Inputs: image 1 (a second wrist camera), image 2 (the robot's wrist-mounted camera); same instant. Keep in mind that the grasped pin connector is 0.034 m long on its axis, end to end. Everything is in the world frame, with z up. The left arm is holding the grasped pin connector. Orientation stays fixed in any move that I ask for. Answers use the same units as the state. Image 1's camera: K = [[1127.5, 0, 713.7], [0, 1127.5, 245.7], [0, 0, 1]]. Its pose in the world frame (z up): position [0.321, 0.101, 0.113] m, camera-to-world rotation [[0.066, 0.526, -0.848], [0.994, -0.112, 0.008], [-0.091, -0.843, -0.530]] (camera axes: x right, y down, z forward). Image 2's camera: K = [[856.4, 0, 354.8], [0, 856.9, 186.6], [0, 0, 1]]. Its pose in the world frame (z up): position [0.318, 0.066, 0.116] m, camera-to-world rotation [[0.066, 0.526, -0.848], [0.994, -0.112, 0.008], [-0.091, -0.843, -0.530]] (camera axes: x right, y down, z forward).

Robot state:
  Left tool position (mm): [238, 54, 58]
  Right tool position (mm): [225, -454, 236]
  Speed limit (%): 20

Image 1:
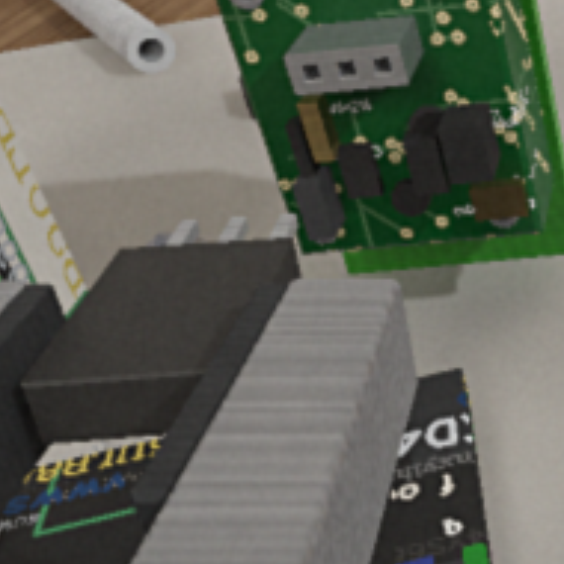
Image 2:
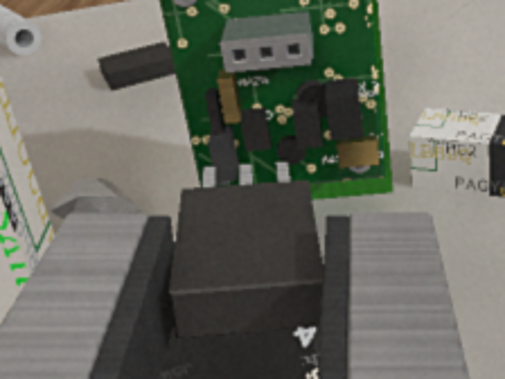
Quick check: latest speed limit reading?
20%
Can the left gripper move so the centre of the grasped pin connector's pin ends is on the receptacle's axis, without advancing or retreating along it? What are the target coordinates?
[238, 54, 57]
